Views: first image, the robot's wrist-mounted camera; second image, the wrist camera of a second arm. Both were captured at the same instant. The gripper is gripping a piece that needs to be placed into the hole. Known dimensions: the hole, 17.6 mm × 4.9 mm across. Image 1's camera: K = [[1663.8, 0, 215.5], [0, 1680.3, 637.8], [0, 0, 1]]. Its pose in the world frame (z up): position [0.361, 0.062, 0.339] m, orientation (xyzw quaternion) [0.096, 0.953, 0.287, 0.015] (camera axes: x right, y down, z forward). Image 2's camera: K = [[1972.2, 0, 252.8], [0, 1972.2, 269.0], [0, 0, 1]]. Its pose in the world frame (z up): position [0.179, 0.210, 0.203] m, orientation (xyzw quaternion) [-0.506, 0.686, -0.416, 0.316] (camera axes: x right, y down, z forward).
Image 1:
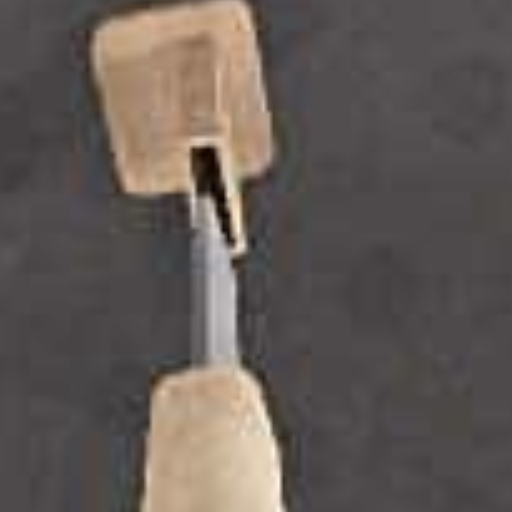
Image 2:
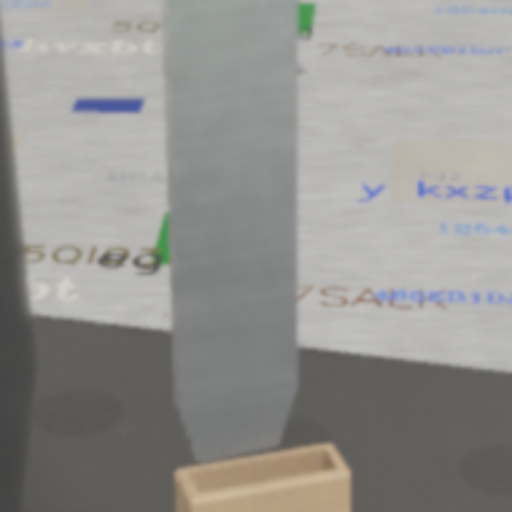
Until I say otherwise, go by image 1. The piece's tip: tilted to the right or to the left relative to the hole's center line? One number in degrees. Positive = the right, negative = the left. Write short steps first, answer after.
Tip at [215, 224]
50 mm back along its center line: [215, 349]
If it were straight, that would be at [225, 350]
The difference has a component of 9.3 px to the left
At about 7.25 px/mm, that's 9.3 / 7.25 = 1.3 mm
Its tail end leans asin(1.3 / 50) = 1° that way, so its tip points to the right
Final answer: +1
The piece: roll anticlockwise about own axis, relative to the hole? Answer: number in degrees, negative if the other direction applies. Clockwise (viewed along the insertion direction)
+5
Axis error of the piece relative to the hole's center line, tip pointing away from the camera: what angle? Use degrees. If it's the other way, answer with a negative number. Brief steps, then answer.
If it were straight, the piece would be seen about 20° from end-on
It's seen about 19° from end-on
Its tail end leans 20 - 19 = 1° nearer to the camera, so its tip points further from the camera
Final answer: +1
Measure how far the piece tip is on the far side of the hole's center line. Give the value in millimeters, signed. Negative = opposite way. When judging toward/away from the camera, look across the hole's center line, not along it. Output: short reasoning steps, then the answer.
Image 1: tip at [215, 224], hole at [212, 199]
Image 2: tip at [237, 452], hole at [263, 470]
Let g be the gap along the axis, d the offset away from image 1's camera, and s the offset to the right in image 1
s ≈ 0.3 mm
In image 1 it looks 4.0 mm out along the axis: 0.32 g + 0.95 d = 4.0
In image 2 it looks 2.2 mm out along the axis: 0.84 g - 0.09 d - 0.53 s = 2.2
Solving: g = 3.1 mm, d = 3.2 mm
Final answer: +3.2
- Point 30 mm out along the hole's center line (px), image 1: [216, 266]
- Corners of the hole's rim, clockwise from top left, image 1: [186, 149], [216, 142], [236, 247], [207, 253]
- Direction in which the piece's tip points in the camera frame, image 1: [0.00, -0.55, 0.84]
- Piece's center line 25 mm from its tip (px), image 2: [234, 264]
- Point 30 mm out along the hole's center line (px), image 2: [260, 249]
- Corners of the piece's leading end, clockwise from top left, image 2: [195, 458], [275, 441], [278, 445], [199, 462]
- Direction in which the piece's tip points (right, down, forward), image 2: [0.01, 0.90, 0.43]
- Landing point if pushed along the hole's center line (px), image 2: [237, 474]
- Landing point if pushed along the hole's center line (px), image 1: [215, 217]
